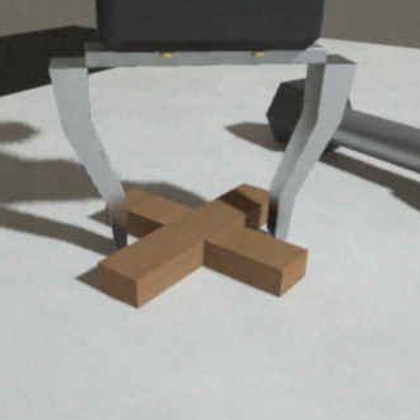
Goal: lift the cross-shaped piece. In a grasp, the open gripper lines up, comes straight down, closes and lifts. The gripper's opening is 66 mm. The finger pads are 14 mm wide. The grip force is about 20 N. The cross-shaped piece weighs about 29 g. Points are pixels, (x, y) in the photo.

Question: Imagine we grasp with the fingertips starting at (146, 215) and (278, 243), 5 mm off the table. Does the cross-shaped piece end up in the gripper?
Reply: No.
